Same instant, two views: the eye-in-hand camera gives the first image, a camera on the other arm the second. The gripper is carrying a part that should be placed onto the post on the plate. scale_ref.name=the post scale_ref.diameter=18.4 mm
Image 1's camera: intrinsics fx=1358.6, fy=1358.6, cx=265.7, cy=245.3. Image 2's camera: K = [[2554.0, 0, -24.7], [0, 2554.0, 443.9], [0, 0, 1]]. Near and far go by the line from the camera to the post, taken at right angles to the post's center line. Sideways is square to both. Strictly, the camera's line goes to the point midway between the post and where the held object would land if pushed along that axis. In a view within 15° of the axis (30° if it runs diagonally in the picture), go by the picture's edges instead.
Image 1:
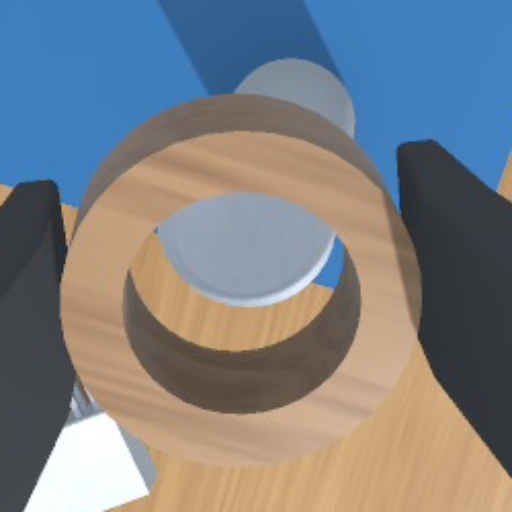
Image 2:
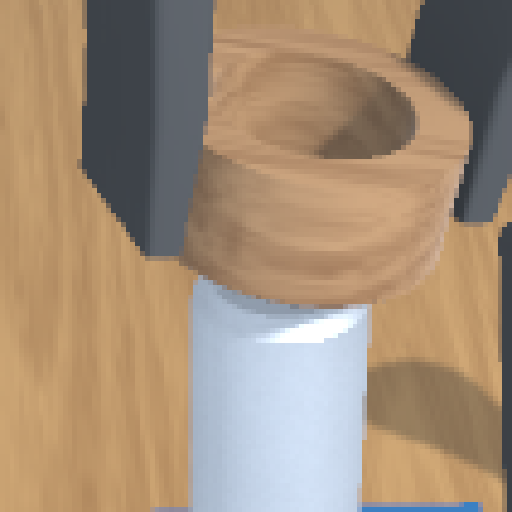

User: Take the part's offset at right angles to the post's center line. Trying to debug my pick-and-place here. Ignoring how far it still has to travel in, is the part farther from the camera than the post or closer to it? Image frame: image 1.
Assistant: Farther
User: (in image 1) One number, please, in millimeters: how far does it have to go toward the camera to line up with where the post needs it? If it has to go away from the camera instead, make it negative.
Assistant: +1 mm
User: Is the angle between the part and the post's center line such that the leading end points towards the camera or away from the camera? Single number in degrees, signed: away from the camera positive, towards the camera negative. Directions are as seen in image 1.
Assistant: -1
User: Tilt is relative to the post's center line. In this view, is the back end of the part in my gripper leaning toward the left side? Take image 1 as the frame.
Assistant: No
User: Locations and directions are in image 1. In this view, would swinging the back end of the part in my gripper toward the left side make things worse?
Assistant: No
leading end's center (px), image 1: (236, 252)
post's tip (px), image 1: (243, 225)
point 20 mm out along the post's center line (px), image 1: (218, 280)
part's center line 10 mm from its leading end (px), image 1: (240, 291)
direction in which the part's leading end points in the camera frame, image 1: [-0.06, -0.34, 0.94]
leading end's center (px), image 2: (287, 221)
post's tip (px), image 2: (281, 279)
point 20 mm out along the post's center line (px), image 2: (286, 105)
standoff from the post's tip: 7 mm
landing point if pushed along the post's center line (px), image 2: (285, 283)
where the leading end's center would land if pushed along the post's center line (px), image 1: (244, 233)
